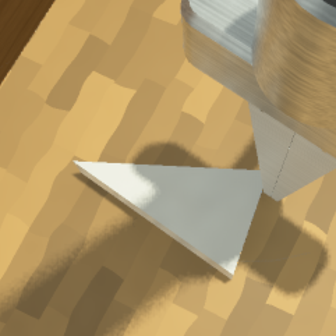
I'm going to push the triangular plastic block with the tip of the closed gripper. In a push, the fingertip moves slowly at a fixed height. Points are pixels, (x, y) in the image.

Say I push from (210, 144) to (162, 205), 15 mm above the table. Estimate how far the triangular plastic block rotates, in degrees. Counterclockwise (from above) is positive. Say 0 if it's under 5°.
29
